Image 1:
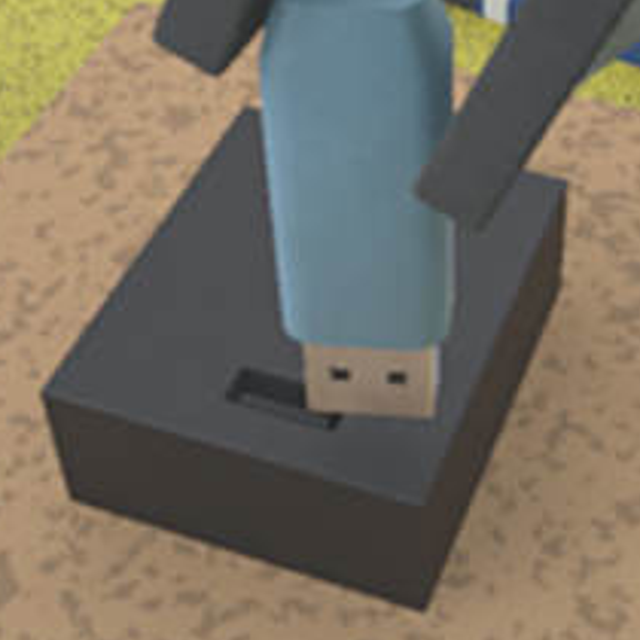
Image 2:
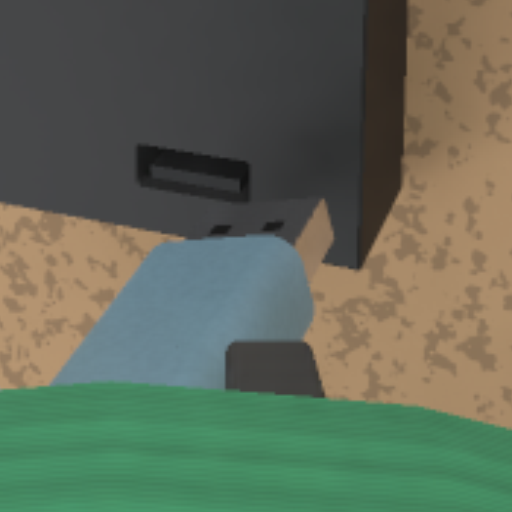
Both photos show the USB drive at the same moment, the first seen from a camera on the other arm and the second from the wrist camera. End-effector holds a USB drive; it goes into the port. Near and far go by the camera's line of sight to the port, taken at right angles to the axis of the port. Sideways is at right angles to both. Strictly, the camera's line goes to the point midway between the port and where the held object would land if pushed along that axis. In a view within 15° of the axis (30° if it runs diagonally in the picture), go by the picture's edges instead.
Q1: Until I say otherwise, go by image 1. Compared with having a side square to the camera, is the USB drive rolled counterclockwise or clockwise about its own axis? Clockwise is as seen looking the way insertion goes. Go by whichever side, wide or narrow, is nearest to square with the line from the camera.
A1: clockwise

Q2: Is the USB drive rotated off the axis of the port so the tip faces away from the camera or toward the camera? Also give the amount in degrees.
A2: 0°

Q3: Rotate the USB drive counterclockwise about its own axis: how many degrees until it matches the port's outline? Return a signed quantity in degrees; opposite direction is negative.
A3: -15

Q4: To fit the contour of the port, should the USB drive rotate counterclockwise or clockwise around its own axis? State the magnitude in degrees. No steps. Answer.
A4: 15° clockwise

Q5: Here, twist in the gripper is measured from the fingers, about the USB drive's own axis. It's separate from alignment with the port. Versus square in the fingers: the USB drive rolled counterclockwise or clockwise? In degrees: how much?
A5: 17° counterclockwise

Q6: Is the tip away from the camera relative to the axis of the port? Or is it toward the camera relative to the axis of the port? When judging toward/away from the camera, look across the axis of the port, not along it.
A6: toward
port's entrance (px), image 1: (287, 398)
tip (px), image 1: (373, 397)
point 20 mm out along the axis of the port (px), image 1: (272, 257)
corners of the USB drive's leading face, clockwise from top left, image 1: (314, 375), (437, 383), (433, 419), (308, 411)
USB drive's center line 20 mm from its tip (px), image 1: (366, 249)
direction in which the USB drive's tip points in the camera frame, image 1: [0.02, 0.73, 0.68]
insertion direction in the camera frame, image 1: [0.02, 0.73, 0.68]
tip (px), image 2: (270, 221)
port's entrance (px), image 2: (192, 174)
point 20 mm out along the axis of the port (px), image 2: (116, 271)
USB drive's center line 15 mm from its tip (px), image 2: (220, 301)
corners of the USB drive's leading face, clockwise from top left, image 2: (207, 205), (324, 195), (335, 239), (219, 247)
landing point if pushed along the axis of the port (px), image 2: (286, 198)
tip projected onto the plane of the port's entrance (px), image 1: (374, 430)

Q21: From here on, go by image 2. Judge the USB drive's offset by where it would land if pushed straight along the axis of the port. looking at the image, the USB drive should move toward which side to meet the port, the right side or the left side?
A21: the left side

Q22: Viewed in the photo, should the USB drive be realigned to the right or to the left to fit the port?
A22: Left
